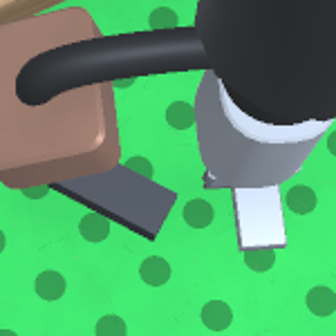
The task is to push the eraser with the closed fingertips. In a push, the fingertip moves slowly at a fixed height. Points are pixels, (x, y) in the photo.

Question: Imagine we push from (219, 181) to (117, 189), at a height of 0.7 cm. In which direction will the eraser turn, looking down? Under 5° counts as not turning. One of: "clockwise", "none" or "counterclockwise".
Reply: clockwise
